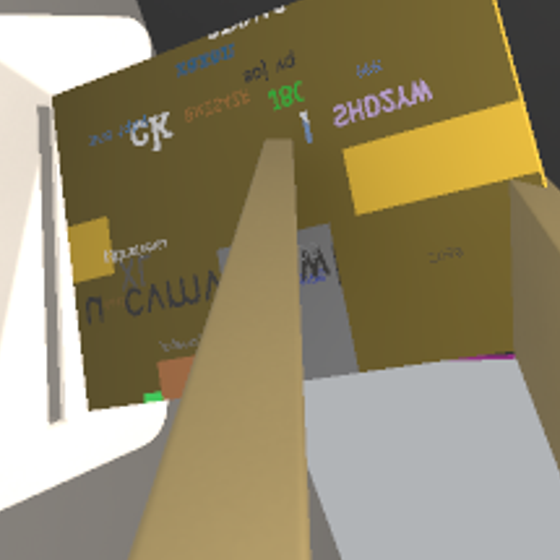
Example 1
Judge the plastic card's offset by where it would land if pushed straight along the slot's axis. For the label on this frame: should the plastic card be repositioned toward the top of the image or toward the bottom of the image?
Bottom
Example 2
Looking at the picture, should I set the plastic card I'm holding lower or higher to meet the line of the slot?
lower
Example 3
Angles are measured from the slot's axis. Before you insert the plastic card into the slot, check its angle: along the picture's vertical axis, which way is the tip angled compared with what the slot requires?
Down
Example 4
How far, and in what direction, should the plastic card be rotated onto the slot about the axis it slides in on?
4 degrees counterclockwise
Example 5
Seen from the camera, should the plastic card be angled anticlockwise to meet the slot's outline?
Yes
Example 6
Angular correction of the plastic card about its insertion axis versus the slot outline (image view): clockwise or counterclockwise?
counterclockwise
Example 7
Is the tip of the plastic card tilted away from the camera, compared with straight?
No
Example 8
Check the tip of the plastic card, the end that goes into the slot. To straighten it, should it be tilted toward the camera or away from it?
Away from it
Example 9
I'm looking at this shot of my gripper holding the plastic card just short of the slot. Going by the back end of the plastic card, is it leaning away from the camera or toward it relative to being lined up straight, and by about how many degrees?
Away from the camera, 7°
